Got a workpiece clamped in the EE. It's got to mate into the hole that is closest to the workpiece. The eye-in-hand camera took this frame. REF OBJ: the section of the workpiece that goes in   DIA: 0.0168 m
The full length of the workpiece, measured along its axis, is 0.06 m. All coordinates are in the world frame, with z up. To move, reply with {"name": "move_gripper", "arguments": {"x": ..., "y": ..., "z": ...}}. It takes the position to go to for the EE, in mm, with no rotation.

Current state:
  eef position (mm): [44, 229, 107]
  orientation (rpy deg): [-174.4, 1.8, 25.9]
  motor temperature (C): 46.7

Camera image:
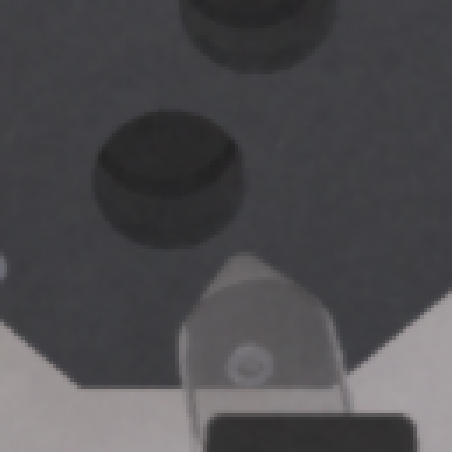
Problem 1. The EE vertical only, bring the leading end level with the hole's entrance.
{"name": "move_gripper", "arguments": {"x": 44, "y": 229, "z": 78}}
